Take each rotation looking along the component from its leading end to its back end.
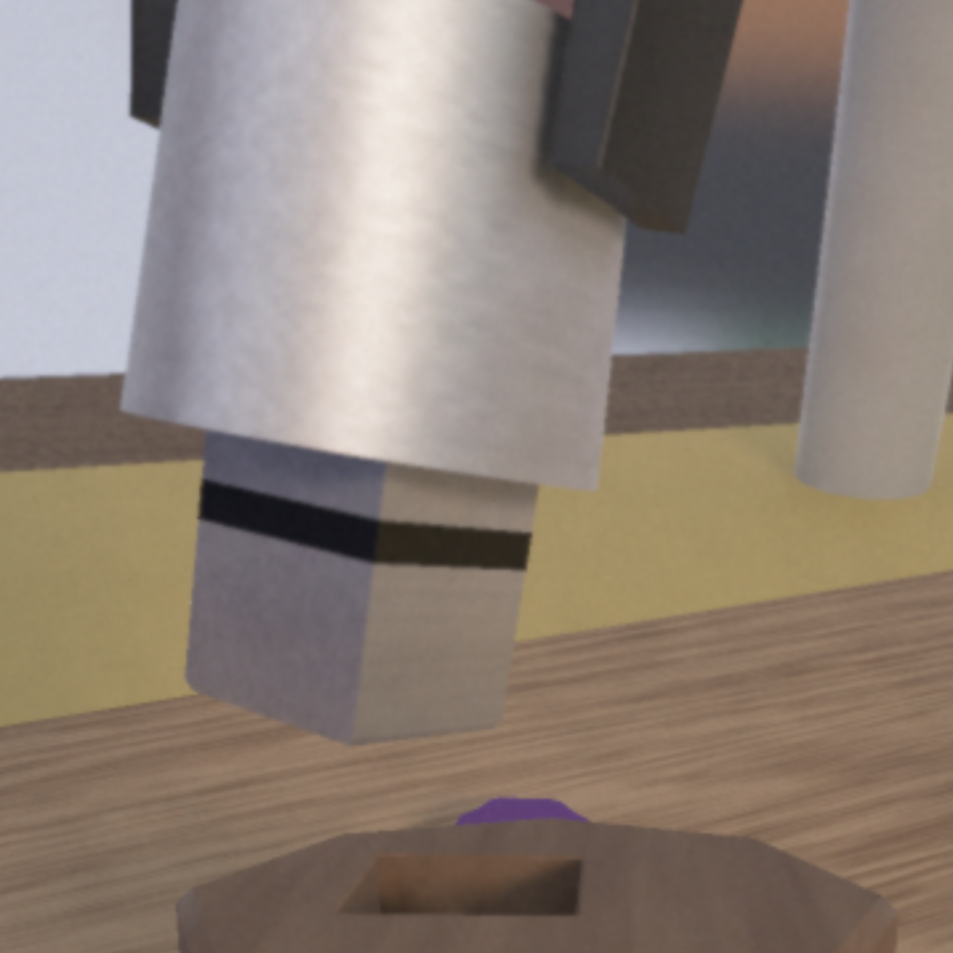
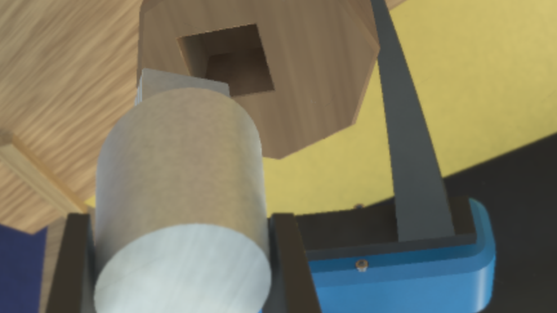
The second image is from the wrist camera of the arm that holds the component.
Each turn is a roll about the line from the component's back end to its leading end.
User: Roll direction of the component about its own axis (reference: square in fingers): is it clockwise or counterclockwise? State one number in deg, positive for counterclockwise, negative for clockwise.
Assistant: 12.7

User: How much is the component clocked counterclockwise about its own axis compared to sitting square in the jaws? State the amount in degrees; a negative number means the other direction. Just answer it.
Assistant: 12.7

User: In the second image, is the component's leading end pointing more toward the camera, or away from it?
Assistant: away
